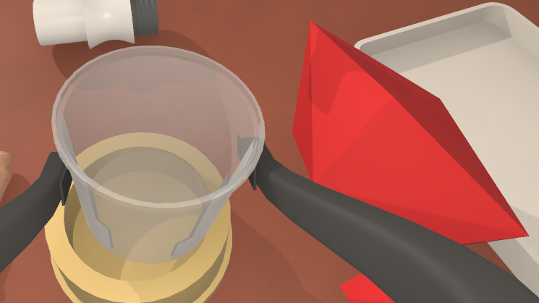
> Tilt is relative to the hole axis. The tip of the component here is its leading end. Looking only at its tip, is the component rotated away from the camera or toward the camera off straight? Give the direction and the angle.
Toward the camera, 2.5°
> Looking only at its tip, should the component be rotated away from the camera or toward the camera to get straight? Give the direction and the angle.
Away from the camera, 2.5°
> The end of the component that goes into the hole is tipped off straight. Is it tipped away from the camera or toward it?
toward
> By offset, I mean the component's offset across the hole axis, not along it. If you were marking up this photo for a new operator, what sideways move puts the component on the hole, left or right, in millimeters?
Left, 4.0 mm
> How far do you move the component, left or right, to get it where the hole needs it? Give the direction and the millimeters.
4.0 mm left
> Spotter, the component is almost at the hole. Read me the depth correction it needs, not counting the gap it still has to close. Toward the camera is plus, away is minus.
-0.8 mm
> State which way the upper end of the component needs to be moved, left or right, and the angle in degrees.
Left, 7.3 degrees
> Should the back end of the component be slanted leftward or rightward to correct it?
It should be slanted leftward.
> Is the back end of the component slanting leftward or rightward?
It slants rightward.
